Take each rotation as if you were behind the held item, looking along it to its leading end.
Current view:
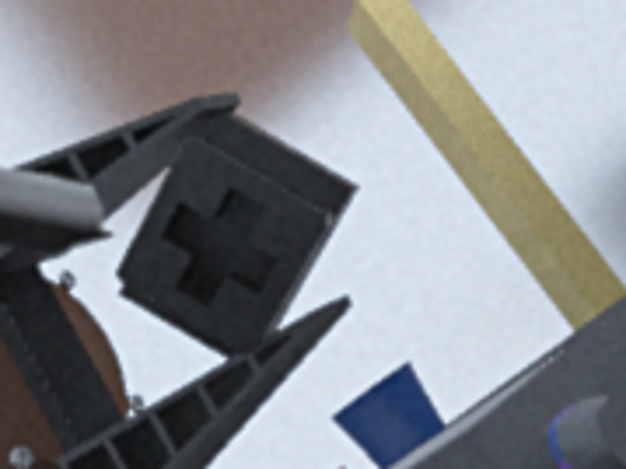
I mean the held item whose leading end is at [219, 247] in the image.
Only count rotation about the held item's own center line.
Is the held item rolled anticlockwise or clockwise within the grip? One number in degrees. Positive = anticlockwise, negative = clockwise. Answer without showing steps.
-30
